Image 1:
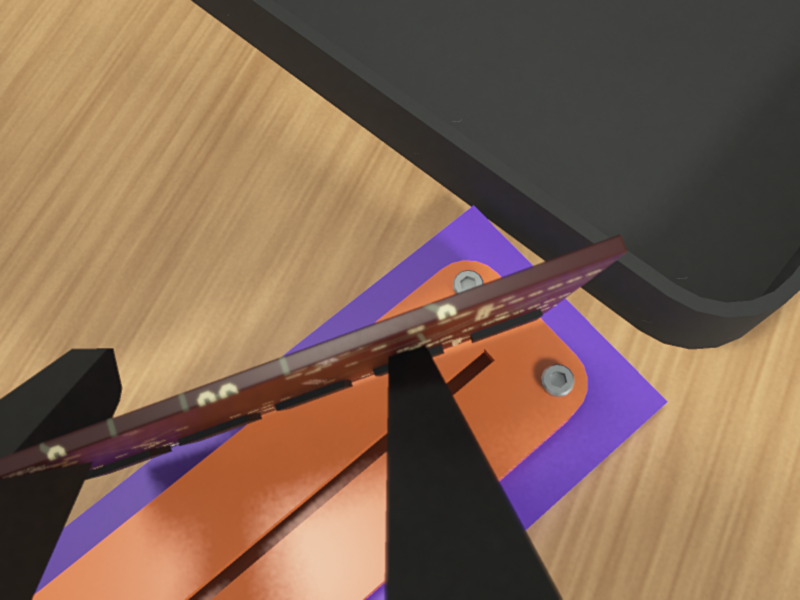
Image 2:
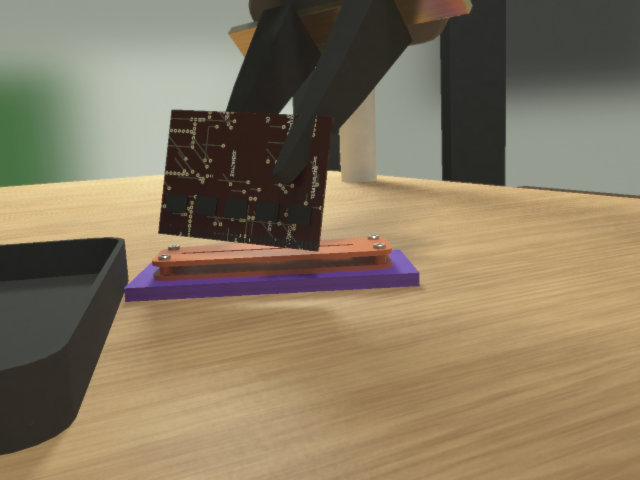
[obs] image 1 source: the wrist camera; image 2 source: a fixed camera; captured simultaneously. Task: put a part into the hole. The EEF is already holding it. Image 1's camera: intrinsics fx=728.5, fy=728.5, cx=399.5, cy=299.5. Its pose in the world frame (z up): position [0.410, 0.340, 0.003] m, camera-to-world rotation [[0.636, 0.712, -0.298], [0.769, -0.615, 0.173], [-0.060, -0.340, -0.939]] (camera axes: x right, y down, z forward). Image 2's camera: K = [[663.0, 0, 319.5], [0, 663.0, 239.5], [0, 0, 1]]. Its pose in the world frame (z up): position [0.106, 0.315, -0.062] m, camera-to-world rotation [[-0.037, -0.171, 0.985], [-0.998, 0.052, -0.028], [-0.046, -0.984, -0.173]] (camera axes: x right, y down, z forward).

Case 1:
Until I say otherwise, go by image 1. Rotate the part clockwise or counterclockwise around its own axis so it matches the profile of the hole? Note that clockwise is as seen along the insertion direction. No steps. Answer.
Counterclockwise
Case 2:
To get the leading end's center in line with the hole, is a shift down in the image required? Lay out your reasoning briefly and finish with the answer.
Leading end at [325, 386], hole at [313, 502]
Gap along the axis ≈ 5.6 mm
Pushed straight in, it lands at [331, 394]
Its miss has a component of 107.3 px up in the image
Scale that way ≈ 6.25 px/mm
Offset = 107.3 / 6.25 = 17.2 mm
Final answer: Yes
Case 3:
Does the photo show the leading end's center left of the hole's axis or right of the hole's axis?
Right
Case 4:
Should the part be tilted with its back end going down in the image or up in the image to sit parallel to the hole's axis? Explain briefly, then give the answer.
Leading end at [325, 386]
50 mm back along its center line: [229, 390]
If it were straight, that would be at [242, 265]
The difference has a component of 120.3 px down in the image
At about 10.39 px/mm, that's 120.3 / 10.39 = 11.6 mm
Its back end leans asin(11.6 / 50) = 13° that way, so its leading end points up in the image
Final answer: Up
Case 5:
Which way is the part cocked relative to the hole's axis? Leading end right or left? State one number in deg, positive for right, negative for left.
1
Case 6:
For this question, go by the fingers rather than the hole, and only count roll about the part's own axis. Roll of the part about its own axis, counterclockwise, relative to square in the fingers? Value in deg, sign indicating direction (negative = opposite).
19
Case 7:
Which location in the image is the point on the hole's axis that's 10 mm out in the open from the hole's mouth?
[301, 496]
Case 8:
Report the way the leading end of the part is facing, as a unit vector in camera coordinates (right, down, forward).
[0.07, 0.11, 0.99]
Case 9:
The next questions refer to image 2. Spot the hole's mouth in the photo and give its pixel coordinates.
[267, 248]
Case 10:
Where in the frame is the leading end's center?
[235, 242]
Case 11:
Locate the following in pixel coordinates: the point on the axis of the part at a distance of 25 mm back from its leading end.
[241, 182]
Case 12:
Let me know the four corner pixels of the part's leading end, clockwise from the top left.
[160, 234], [162, 234], [315, 251], [314, 251]
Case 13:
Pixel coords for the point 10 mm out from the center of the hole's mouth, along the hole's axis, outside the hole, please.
[266, 226]
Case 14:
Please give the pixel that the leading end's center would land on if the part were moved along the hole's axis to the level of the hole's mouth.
[236, 255]
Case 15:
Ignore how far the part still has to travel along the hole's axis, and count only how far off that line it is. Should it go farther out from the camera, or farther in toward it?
Farther out from the camera, 10.8 mm.
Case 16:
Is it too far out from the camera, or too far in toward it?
Too far in toward the camera, 10.8 mm.
